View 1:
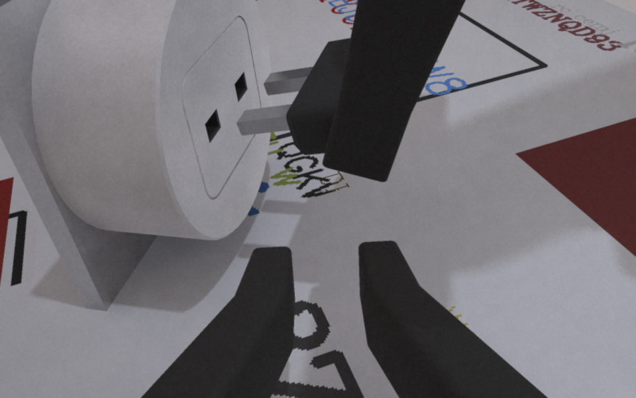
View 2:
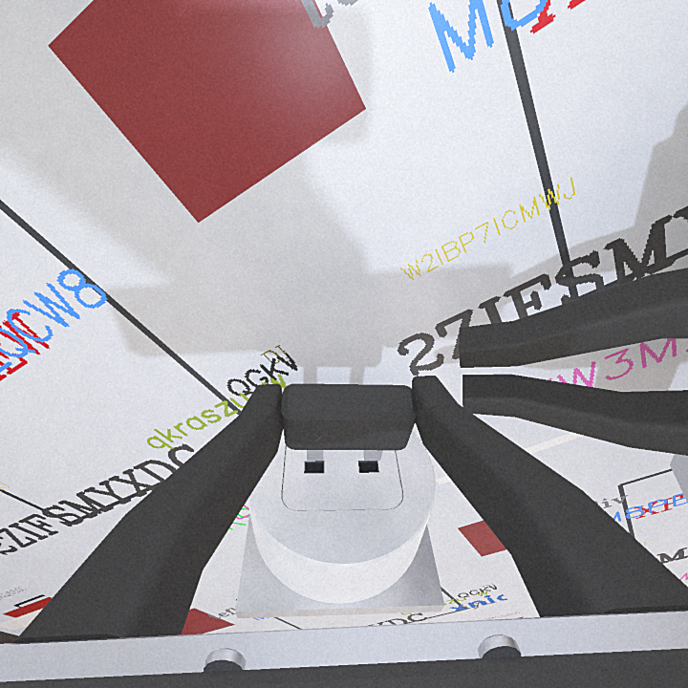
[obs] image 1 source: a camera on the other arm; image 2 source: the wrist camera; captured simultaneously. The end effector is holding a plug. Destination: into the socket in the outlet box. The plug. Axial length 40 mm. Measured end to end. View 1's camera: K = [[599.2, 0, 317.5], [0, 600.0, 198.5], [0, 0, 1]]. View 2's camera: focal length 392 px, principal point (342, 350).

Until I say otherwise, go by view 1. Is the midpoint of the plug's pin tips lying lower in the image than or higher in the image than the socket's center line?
Higher

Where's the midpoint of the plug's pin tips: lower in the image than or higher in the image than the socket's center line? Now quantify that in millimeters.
Higher, 1 mm

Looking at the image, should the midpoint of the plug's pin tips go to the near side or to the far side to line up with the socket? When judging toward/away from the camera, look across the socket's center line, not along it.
Far side

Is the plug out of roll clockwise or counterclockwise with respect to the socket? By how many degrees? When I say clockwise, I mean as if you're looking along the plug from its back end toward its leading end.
Clockwise, 1°

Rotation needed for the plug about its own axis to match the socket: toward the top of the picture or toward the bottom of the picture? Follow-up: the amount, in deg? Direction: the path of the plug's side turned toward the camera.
Down, 1°

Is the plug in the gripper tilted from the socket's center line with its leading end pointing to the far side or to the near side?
Far side

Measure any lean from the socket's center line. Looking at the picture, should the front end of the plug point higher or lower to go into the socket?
higher

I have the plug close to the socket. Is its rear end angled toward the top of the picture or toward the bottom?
Top
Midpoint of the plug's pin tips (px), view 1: (255, 102)
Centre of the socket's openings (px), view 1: (227, 105)
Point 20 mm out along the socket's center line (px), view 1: (296, 107)
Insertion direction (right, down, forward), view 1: [-0.97, -0.07, 0.25]
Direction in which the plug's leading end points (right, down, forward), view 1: [-0.93, 0.06, 0.35]
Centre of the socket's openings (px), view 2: (341, 466)
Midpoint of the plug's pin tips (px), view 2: (343, 456)
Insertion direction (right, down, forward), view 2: [-0.05, 0.78, 0.62]
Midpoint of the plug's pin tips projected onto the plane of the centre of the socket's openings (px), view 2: (342, 469)
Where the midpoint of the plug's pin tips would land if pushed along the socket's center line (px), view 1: (226, 101)

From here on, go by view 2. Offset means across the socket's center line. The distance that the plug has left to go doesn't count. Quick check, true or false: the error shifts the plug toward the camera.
True

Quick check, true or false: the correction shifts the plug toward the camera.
False
